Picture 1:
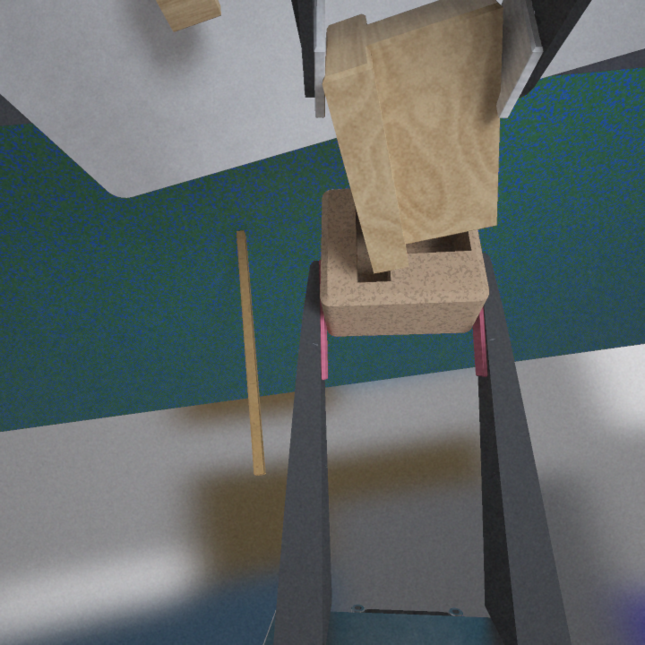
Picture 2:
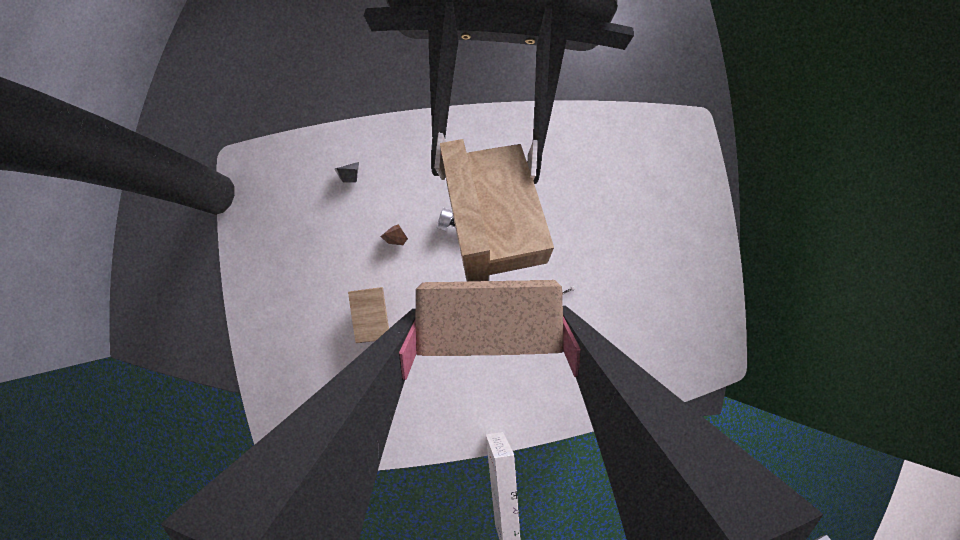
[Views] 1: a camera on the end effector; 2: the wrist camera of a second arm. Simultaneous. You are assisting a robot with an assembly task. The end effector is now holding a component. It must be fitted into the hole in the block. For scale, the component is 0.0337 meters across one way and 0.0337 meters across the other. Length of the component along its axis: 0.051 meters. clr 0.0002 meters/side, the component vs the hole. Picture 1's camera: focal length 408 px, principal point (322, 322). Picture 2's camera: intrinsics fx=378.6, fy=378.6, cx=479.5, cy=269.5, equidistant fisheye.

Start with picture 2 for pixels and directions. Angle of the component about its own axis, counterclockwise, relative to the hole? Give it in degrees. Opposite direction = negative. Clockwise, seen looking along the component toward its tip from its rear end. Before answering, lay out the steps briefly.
Across its tip, its midline runs from (467, 274) to (549, 257)
Matched to the hole, that would run from (467, 274) to (549, 256)
So it's rolled about 2° counterclockwise
Answer: 2

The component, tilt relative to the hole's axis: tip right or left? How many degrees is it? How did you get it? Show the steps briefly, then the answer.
Tip at (509, 265)
50 mm back along its center line: (482, 160)
If it were straight, that would be at (505, 143)
The difference has a component of 24.0 px left
At about 2.38 px/mm, that's 24.0 / 2.38 = 10.1 mm
Its rear end leans asin(10.1 / 50) = 12° that way, so its tip points right
Answer: 12° right

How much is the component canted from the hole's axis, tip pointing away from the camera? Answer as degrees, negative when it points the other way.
-14

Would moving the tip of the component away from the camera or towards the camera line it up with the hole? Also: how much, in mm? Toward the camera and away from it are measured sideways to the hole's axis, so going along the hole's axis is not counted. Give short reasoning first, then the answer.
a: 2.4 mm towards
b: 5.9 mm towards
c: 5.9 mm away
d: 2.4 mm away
Picture 2: tip at (509, 265), hole at (498, 284)
Picture 1: tip at (428, 224), hole at (411, 233)
Let g be the gap along the axis, d the offset away from picture 2's camera, and s the offset to the right in picture 2
s ≈ 4.3 mm
In picture 2 it looks 7.2 mm out along the axis: 1.0 g - 0.06 d = 7.2
In picture 1 it looks 3.0 mm out along the axis: 0.62 g + 0.78 d + 0.12 s = 3.0
Solving: g = 7.1 mm, d = -2.4 mm
Answer: d
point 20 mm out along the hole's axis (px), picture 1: (418, 185)
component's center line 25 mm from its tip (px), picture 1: (419, 143)
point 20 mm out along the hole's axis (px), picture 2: (497, 233)
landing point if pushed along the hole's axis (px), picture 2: (509, 284)
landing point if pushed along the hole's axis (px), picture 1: (425, 239)

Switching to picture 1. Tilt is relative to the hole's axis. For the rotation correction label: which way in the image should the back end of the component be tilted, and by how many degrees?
Right, 14°

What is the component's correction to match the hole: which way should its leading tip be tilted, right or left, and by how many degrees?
Left, 14 degrees
